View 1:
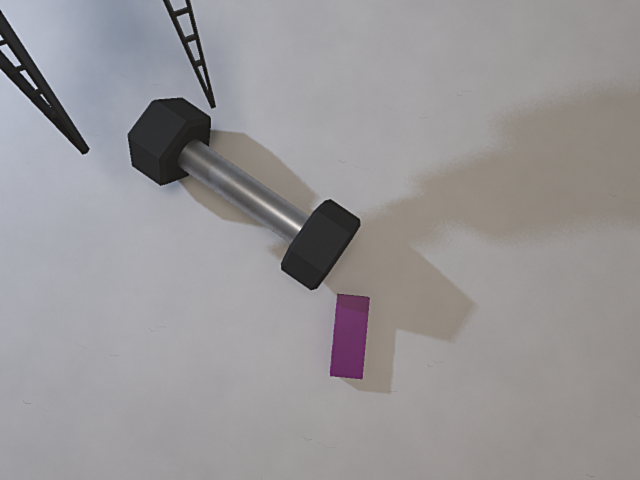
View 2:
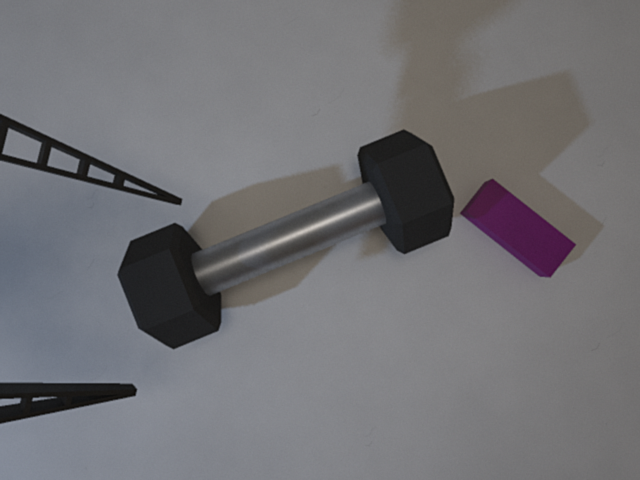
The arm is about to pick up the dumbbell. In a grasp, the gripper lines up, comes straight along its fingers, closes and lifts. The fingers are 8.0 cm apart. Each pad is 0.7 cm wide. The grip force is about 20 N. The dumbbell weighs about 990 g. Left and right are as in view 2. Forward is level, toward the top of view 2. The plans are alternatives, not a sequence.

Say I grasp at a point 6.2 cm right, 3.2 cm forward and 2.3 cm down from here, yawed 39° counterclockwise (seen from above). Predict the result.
The fingers miss it, and close on air.

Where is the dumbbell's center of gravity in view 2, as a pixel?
(289, 238)

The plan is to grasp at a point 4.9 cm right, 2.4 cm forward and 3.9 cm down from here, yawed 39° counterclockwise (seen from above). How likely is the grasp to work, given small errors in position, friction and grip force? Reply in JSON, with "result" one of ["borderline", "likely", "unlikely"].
{"result": "borderline"}

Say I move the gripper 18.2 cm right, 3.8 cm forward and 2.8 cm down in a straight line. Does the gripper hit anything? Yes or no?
Yes

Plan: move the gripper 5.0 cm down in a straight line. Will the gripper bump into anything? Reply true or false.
false

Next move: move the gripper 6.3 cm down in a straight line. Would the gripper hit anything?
No
